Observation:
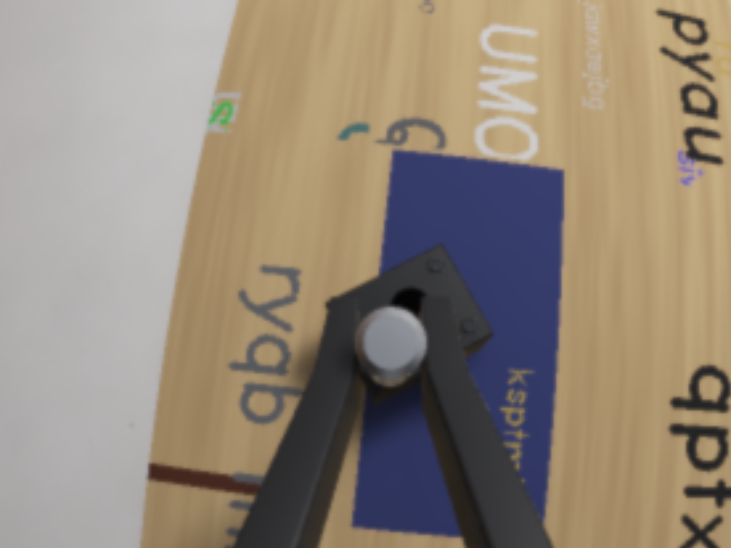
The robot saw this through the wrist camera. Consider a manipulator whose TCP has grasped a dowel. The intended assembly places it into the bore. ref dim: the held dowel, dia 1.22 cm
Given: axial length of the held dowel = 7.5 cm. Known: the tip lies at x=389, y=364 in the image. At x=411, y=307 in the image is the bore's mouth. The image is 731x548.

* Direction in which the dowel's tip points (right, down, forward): [0.01, 0.10, 1.00]
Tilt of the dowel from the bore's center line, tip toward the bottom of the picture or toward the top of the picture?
Up
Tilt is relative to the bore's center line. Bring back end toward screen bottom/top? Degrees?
Toward screen top, 5.1°
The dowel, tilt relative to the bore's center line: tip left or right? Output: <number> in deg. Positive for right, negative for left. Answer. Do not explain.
0.6
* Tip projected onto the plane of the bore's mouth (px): x=389, y=368
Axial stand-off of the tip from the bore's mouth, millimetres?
Hard to tell from nearly end-on: about 0 to 11 mm. A side view would settle it.
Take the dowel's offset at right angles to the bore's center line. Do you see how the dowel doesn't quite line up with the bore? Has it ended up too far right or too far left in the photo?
It's ended up too far left.
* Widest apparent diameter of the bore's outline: 42 px
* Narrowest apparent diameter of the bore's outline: 41 px
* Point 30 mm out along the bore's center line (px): x=416, y=281
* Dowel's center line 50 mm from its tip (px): x=390, y=352
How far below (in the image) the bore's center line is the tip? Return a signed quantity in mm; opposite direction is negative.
18.0
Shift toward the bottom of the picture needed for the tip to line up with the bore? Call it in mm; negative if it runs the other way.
-18.0
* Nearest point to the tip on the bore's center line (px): x=412, y=301
